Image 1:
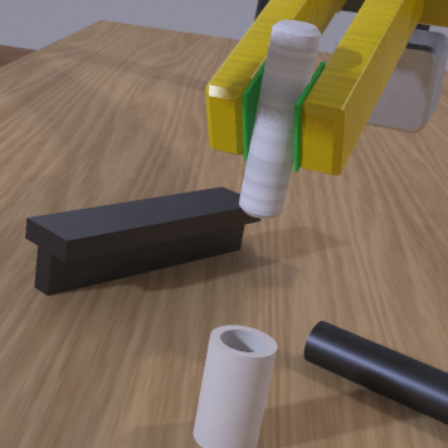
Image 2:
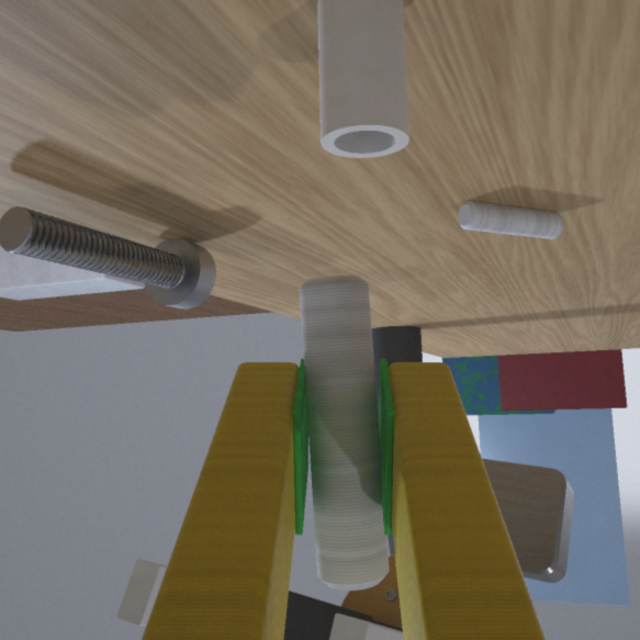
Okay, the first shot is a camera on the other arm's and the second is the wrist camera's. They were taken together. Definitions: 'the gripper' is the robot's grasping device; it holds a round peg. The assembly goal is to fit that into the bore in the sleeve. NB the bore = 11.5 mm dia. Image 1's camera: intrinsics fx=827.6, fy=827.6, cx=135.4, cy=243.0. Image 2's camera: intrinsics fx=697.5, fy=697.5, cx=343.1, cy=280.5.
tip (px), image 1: (259, 211)
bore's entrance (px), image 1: (243, 340)
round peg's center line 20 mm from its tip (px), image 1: (275, 135)
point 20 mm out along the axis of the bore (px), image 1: (258, 265)
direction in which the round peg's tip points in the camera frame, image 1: [-0.12, 0.89, 0.45]
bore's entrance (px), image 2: (364, 142)
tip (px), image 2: (333, 278)
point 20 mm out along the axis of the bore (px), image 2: (368, 247)
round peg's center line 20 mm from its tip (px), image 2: (342, 406)
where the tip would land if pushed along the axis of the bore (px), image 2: (329, 110)
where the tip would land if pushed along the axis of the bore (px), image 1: (240, 312)
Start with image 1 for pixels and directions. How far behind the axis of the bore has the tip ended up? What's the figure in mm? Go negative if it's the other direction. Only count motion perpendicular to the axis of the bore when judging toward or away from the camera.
15.7
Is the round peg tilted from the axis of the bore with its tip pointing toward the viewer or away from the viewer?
away
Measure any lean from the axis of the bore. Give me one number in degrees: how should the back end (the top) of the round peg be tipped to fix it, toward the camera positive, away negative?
-6°
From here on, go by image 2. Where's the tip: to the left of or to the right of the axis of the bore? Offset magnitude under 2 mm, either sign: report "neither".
left
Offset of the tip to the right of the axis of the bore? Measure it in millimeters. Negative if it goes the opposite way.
-6.1
